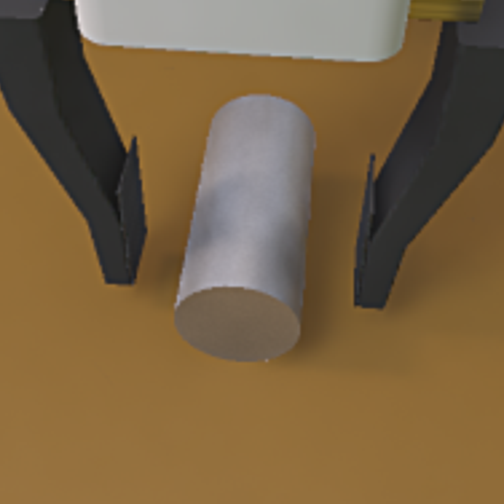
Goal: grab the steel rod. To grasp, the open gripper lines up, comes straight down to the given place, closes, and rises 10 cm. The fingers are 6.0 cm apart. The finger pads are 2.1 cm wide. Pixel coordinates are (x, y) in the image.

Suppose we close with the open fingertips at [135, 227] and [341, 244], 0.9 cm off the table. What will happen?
It's held firmly, and lifts cleanly.
